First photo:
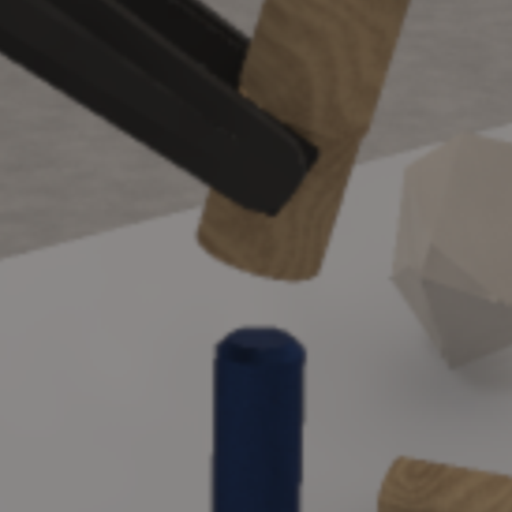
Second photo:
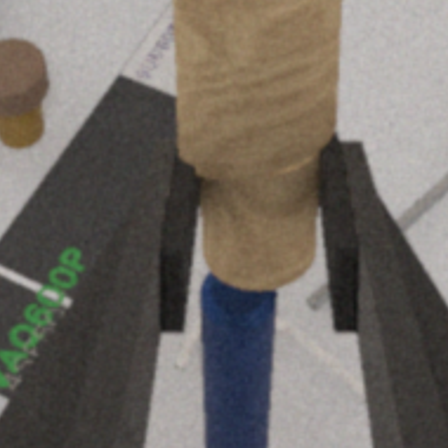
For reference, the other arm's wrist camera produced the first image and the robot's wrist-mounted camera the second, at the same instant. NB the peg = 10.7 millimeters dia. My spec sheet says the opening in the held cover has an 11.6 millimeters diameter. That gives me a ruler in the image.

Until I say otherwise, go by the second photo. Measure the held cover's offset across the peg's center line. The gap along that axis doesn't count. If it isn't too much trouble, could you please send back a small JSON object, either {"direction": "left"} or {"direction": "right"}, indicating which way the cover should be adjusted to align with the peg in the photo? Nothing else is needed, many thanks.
{"direction": "left"}

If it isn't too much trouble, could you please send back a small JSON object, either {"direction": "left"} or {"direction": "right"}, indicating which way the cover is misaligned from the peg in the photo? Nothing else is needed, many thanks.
{"direction": "right"}

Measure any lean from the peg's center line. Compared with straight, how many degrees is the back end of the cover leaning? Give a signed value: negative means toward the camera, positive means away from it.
+15°

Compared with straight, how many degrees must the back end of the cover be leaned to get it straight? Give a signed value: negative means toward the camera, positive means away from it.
-15°

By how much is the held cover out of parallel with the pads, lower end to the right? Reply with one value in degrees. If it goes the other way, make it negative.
0
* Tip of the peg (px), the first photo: (260, 337)
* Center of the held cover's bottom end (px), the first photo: (257, 255)
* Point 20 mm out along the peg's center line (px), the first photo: (264, 173)
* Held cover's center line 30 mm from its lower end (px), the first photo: (332, 9)
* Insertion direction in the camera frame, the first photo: [0.00, 0.95, 0.30]
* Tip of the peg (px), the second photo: (238, 288)
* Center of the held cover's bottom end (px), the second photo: (259, 248)
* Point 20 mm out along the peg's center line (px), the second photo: (239, 207)
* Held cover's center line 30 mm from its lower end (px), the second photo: (259, 58)
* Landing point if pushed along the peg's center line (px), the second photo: (257, 290)
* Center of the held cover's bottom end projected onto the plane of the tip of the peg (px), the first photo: (254, 344)

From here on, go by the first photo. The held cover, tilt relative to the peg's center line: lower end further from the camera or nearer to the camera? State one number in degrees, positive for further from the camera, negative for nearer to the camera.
1

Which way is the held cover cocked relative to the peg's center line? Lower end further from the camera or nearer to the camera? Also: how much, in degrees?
Further, 1 degree

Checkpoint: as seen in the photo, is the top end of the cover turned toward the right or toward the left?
right

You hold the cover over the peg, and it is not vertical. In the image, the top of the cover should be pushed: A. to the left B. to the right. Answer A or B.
A
